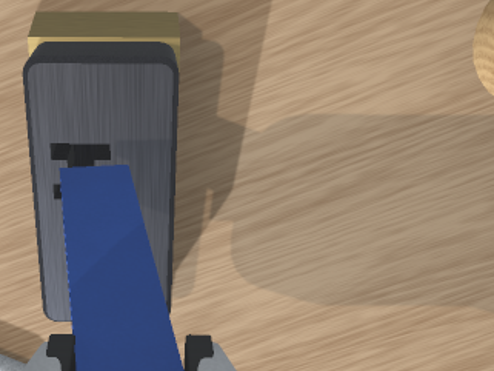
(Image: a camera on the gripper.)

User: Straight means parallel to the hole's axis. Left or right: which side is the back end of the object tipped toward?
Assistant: Right

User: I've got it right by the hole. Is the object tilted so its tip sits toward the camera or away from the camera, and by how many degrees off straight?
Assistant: Tip toward the camera, 5°

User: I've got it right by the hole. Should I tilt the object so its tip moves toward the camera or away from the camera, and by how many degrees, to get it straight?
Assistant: Tip away from the camera, 5°

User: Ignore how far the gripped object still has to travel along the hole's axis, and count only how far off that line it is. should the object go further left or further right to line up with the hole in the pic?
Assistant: further left

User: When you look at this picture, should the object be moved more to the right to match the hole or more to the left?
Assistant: left

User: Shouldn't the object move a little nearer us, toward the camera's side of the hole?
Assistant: No
